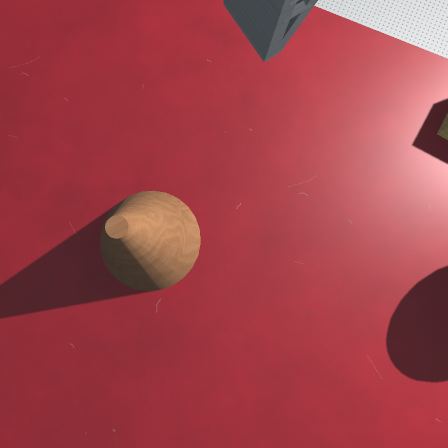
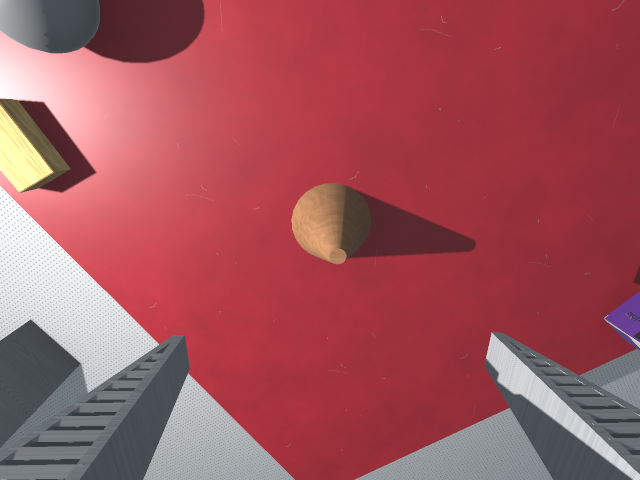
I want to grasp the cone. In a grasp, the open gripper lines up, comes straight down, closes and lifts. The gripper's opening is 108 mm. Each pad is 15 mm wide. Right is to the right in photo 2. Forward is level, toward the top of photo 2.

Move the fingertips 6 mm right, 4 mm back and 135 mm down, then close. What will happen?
It's held firmly, and lifts cleanly.

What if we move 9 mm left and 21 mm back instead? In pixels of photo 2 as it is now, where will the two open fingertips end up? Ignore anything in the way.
(170, 397) and (455, 394)

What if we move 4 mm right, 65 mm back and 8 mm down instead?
(222, 459) and (462, 455)

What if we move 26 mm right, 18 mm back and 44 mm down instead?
(276, 322) and (489, 321)
